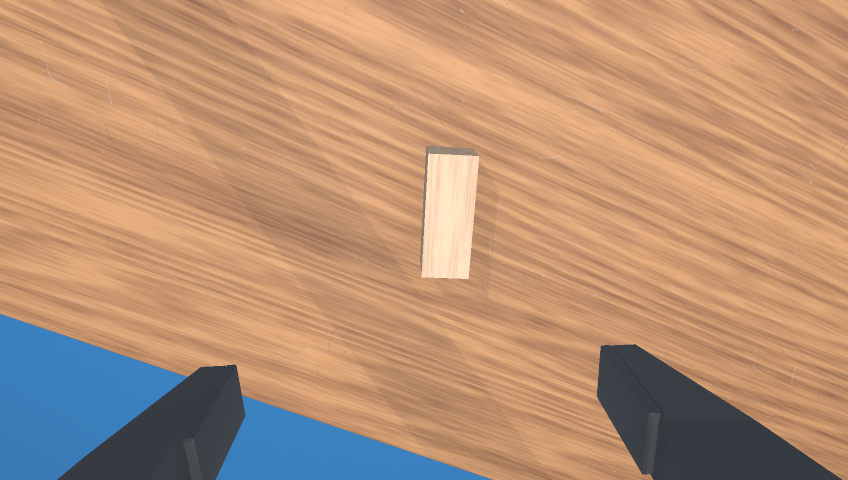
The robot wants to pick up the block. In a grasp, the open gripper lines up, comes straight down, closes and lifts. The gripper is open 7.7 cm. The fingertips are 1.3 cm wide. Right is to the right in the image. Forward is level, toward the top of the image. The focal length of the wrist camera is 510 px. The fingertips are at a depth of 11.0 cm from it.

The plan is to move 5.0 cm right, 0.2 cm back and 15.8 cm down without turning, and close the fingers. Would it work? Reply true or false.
false

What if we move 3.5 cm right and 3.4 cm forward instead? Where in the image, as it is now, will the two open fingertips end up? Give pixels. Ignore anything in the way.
(405, 239) and (792, 220)

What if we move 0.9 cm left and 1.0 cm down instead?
(217, 364) and (546, 347)

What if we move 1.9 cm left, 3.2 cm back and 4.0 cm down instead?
(231, 403) and (480, 390)
